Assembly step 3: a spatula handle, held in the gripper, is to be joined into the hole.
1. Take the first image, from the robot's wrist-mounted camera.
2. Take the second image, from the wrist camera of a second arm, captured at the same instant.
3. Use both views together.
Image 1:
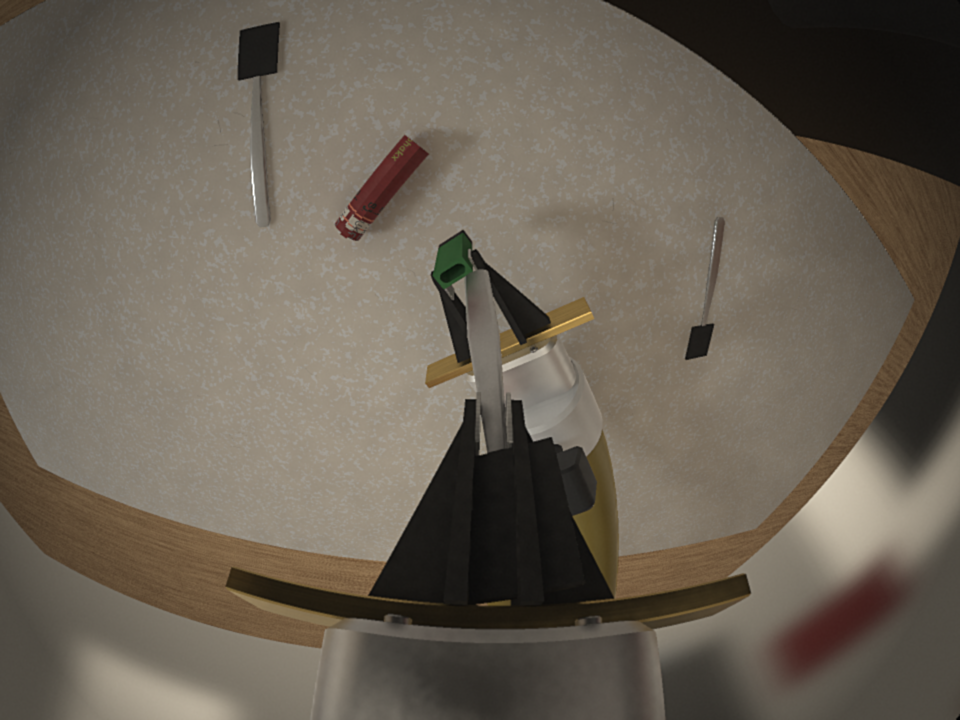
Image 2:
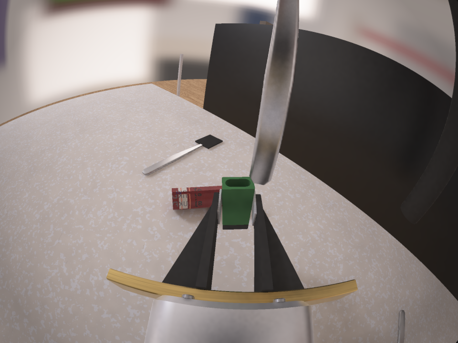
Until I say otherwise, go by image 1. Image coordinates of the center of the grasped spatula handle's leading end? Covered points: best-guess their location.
(475, 272)
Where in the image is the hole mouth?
(452, 273)
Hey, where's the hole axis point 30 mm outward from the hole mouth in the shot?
(449, 302)
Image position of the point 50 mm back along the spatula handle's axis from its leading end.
(482, 325)
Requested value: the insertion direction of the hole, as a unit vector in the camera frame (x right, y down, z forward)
[0.00, -0.63, 0.78]
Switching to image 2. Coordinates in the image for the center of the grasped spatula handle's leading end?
(259, 182)
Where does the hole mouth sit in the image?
(238, 182)
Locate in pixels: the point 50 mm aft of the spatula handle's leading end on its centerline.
(277, 92)
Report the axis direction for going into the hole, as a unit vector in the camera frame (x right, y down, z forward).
[0.00, 0.78, 0.63]
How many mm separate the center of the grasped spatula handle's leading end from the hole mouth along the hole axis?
4.3 mm
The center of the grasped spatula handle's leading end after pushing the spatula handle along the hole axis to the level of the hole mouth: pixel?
(258, 188)
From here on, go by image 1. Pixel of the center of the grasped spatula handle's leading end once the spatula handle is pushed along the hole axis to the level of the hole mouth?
(475, 269)
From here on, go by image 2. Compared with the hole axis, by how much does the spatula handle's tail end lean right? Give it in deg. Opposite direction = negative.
3
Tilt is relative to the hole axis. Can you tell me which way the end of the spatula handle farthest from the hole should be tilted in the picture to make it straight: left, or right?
Left
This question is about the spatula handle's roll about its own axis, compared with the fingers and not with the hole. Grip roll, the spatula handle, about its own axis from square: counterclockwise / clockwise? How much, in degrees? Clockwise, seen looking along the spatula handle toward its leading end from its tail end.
counterclockwise, 18°
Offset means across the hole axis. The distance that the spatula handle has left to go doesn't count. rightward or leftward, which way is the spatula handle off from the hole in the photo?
rightward
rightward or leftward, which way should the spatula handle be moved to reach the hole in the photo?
leftward
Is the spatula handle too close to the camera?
Yes.
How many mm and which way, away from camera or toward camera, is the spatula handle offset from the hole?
2.5 mm toward the camera.
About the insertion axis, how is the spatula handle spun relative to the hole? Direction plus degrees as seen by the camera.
CW 15°
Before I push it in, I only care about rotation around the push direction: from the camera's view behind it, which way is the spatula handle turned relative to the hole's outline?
Clockwise
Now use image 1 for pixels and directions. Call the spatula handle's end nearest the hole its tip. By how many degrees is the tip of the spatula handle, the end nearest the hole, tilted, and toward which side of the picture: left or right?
2° to the left
